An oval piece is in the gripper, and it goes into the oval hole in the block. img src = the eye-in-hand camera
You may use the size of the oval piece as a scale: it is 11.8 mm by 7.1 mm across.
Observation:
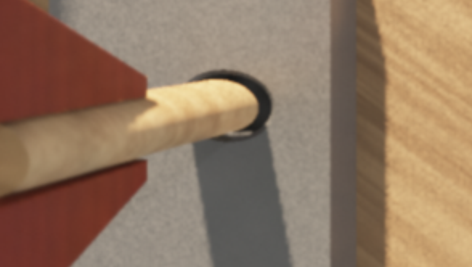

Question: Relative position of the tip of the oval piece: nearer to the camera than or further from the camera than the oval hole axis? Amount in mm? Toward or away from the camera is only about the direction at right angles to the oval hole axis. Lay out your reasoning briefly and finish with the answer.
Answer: Leading end at [217, 106], oval hole at [225, 105]
Gap along the axis ≈ 2.0 mm
Pushed straight in, it lands at [223, 105]
Its miss has a component of 1.3 px further from the camera
Scale that way ≈ 6.58 px/mm
Offset = 1.3 / 6.58 = 0.2 mm
Answer: 0.2 mm further

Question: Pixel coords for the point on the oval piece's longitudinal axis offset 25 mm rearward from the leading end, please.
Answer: [132, 124]

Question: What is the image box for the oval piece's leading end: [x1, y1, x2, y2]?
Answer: [179, 80, 257, 132]

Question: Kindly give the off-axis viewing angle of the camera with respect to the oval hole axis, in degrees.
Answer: 24

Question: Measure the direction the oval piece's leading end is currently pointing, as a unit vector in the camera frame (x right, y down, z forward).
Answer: [0.45, 0.00, 0.89]

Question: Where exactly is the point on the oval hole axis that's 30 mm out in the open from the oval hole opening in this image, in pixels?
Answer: [121, 128]
